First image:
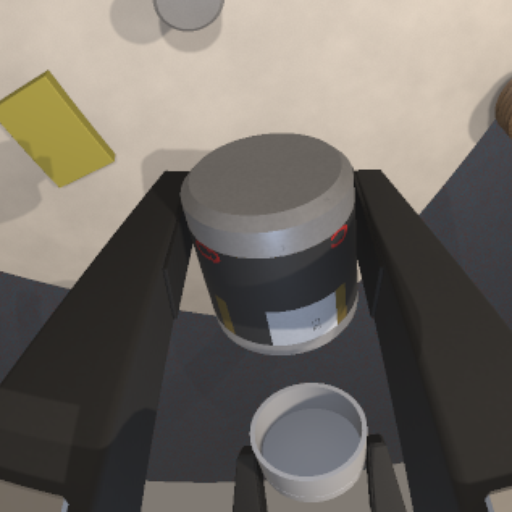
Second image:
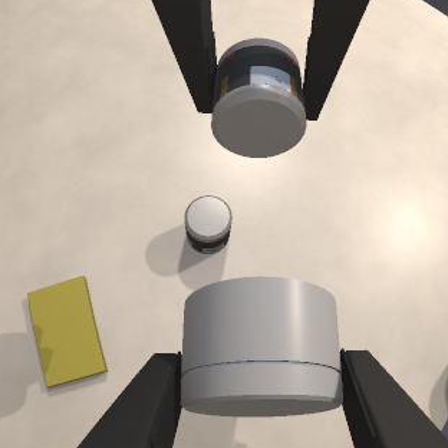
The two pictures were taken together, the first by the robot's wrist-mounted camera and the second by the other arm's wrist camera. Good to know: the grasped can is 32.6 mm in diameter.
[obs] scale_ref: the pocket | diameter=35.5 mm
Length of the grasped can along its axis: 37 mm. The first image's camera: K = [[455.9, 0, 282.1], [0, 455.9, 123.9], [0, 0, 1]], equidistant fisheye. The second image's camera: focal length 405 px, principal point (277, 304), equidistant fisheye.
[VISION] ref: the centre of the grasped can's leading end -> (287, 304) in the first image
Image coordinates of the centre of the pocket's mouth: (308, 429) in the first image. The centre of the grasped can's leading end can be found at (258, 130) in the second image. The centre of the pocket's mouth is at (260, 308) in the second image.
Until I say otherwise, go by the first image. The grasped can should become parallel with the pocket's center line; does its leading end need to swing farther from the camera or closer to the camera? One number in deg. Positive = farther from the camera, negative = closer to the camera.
0
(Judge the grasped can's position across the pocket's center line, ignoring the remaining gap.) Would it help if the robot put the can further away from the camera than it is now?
No
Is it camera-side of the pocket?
No.
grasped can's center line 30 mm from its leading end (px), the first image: (269, 200)
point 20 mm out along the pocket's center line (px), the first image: (303, 401)
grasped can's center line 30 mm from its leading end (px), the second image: (258, 79)
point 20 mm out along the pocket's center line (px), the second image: (259, 241)
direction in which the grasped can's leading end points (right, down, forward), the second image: [0.03, 0.93, -0.36]
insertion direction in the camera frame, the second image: [0.03, 0.93, -0.36]
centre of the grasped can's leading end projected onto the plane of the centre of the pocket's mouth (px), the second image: (260, 310)
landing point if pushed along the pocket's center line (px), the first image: (308, 426)
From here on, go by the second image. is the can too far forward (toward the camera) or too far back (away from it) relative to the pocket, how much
too far back, 1.3 mm
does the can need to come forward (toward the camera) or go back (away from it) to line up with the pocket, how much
forward, 1.3 mm
